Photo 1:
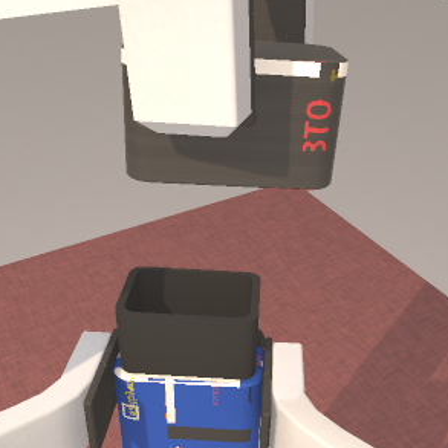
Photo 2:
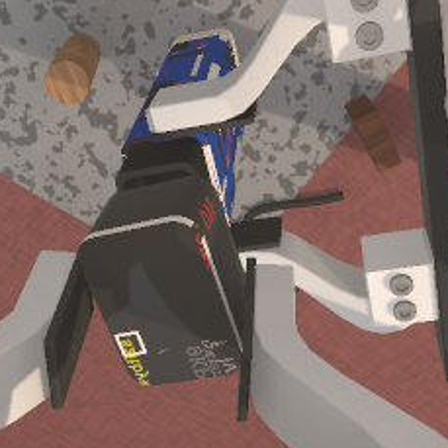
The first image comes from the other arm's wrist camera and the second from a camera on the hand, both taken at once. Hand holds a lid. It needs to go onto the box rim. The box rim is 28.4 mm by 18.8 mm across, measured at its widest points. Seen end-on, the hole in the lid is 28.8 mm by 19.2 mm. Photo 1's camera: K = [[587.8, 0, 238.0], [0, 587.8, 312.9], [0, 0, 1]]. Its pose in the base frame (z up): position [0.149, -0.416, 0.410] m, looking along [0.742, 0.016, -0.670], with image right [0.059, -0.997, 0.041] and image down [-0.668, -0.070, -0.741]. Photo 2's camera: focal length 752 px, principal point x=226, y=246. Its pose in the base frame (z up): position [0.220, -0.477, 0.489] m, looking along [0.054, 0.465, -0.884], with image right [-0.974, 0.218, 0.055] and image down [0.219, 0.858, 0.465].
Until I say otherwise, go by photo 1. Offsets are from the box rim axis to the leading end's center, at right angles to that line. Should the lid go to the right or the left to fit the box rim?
It should go to the left.

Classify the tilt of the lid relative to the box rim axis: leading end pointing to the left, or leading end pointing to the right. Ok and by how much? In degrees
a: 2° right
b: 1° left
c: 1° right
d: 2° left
d

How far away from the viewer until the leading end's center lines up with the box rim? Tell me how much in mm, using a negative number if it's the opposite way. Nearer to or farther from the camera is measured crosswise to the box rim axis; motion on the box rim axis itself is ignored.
10

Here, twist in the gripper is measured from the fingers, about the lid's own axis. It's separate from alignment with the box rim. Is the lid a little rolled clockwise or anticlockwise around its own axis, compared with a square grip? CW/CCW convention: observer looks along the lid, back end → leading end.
Anticlockwise

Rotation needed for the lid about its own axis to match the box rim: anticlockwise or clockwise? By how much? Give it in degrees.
4° clockwise

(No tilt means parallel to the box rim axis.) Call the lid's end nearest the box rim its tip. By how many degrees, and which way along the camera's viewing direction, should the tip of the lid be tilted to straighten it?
4° away from the camera

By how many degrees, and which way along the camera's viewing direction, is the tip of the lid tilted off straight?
4° toward the camera
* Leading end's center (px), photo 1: x=228, y=165
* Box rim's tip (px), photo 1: x=190, y=292
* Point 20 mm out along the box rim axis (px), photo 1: x=189, y=201
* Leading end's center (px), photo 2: x=181, y=256
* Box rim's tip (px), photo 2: x=168, y=222
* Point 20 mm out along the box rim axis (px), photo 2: x=154, y=267
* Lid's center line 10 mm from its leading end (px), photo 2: x=170, y=285
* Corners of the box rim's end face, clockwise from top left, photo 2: x=112, y=174, x=192, y=159, x=221, y=267, x=145, y=278
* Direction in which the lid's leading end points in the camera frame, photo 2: [0.14, -0.49, 0.86]
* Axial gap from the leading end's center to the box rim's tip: 31 mm
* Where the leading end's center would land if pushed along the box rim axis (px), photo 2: x=198, y=185
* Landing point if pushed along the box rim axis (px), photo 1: x=225, y=319
